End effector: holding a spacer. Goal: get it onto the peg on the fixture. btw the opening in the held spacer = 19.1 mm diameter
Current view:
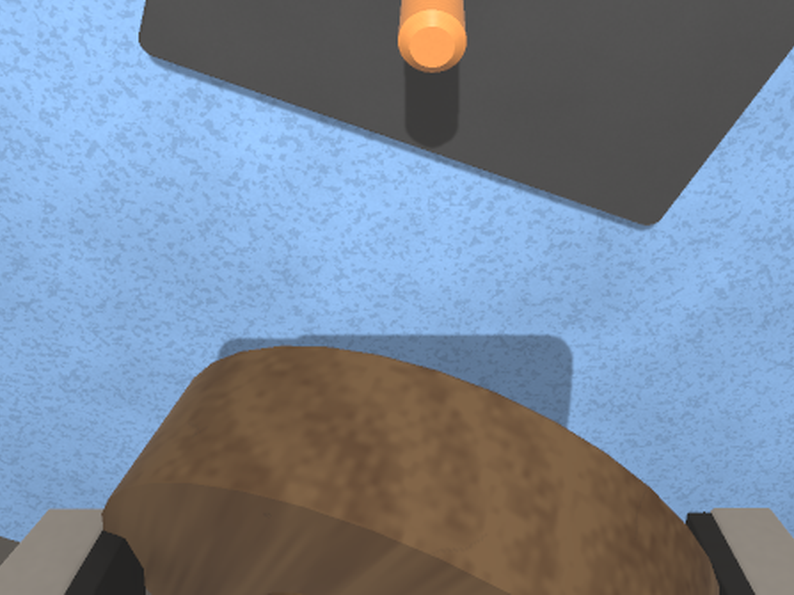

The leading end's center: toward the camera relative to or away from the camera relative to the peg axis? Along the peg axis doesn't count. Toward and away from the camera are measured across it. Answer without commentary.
away
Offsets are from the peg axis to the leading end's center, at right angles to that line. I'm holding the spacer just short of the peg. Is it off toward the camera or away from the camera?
It's off away from the camera.
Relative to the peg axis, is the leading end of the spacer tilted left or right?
right
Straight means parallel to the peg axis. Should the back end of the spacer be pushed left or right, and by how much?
Right, 20°
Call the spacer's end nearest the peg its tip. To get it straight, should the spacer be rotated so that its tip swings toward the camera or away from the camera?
Away from the camera
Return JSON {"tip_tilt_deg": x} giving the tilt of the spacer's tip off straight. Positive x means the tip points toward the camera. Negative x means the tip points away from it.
{"tip_tilt_deg": 5}
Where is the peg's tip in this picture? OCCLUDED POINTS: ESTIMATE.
[432, 47]
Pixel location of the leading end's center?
[428, 524]
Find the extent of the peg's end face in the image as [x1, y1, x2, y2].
[409, 26, 454, 67]
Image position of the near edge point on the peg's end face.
[432, 26]
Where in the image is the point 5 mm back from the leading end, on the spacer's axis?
[405, 589]
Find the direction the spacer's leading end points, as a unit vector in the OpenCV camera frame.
[0.32, -0.61, 0.72]
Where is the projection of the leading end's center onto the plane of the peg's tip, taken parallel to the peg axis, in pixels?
[431, 66]
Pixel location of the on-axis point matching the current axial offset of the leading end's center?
[430, 500]
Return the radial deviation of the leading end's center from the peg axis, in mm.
3.6 mm
